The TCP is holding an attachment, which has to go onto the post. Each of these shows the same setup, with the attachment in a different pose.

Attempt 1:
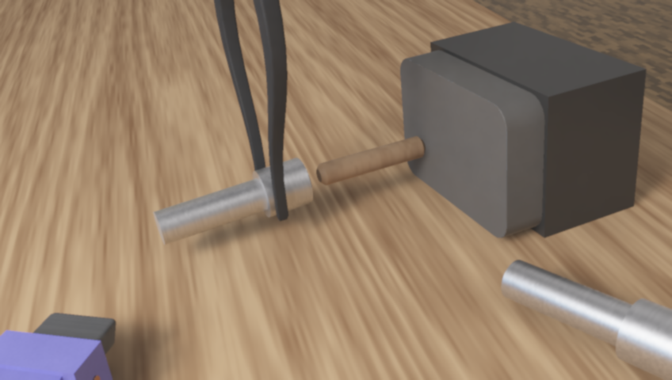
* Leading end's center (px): [303, 180]
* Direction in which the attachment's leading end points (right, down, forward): [0.90, -0.31, 0.30]

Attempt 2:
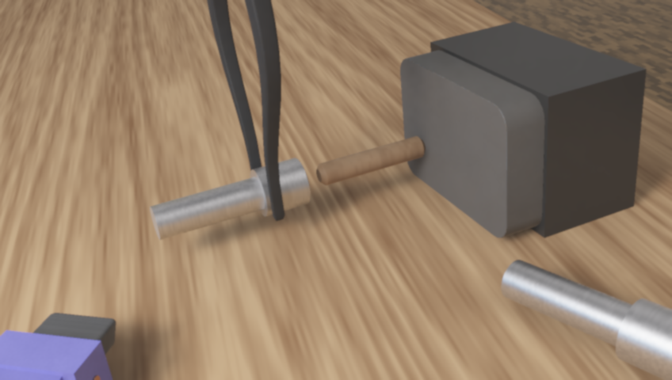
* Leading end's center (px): [301, 180]
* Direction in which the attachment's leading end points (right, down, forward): [0.91, -0.27, 0.32]

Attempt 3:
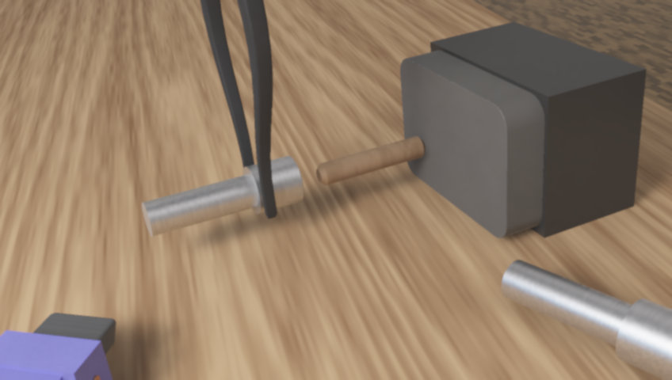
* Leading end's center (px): [294, 178]
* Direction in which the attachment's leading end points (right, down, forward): [0.90, -0.26, 0.35]

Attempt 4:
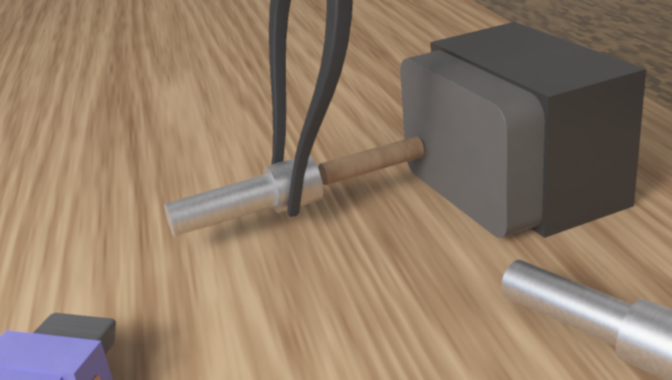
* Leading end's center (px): [314, 177]
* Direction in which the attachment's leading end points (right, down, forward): [0.91, -0.28, 0.31]

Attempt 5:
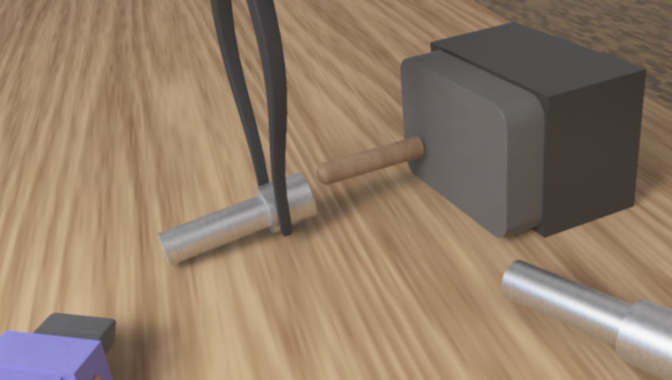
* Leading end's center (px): [306, 194]
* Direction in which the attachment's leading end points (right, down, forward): [0.90, -0.35, 0.27]

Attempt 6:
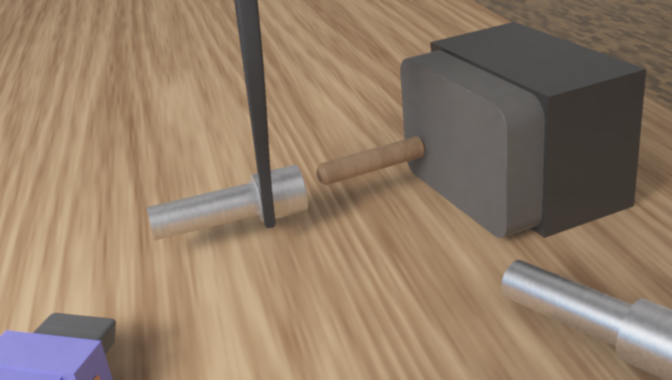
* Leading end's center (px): [301, 187]
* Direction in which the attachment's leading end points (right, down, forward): [0.94, -0.23, 0.23]

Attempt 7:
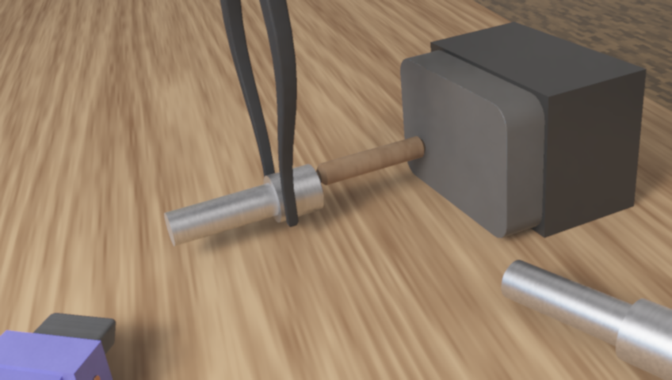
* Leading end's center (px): [314, 186]
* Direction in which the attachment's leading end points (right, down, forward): [0.91, -0.27, 0.32]

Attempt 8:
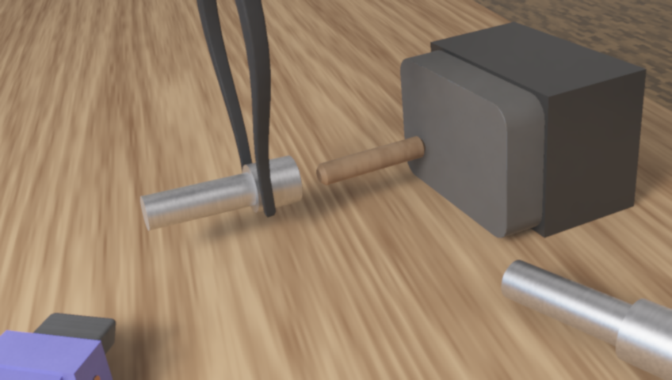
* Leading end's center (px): [293, 178]
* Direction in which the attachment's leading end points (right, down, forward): [0.91, -0.22, 0.35]
